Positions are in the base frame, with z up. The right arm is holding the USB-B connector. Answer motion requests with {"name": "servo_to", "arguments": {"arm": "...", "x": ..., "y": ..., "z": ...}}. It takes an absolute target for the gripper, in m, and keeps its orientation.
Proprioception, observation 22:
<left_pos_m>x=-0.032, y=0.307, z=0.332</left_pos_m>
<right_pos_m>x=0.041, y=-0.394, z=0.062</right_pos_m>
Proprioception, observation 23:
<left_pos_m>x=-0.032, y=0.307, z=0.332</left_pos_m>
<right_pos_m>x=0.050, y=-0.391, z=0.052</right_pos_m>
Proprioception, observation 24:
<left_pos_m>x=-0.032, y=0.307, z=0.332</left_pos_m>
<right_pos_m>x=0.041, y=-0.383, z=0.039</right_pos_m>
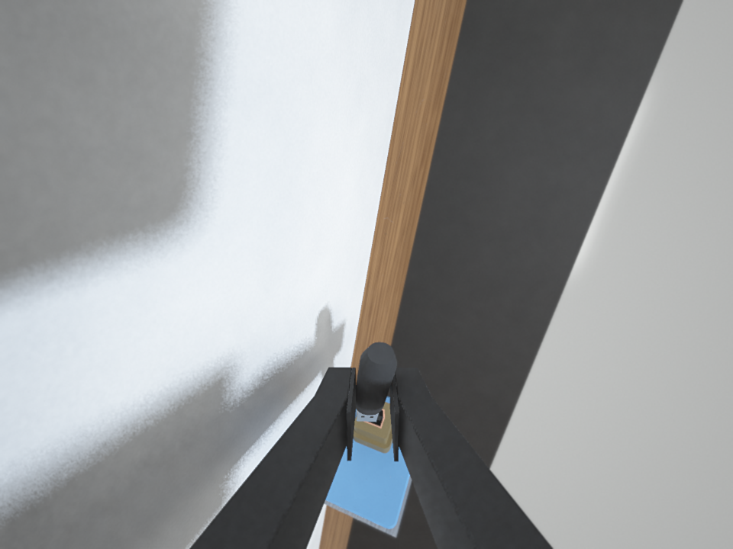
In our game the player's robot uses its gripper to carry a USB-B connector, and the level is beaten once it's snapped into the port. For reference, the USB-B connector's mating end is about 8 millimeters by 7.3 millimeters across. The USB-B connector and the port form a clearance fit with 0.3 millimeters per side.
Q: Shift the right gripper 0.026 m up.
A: {"name": "servo_to", "arguments": {"arm": "right", "x": 0.041, "y": -0.383, "z": 0.065}}
